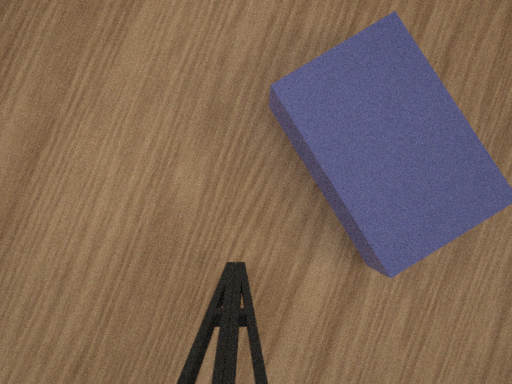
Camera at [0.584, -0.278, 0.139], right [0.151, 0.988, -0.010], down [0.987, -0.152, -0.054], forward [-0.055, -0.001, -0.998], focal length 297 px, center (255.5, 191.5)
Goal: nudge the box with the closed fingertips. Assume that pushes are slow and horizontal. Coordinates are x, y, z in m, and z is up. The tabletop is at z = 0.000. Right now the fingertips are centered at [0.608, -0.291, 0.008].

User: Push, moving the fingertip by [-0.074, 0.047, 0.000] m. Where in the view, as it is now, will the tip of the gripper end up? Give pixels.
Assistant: [315, 85]

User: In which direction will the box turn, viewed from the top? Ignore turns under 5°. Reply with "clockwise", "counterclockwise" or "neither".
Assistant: clockwise

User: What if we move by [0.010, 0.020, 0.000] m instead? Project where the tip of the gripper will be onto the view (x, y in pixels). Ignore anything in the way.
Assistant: [285, 282]

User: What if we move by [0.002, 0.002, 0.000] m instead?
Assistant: [240, 270]

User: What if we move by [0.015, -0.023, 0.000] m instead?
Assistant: [189, 311]

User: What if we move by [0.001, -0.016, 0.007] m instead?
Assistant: [196, 277]
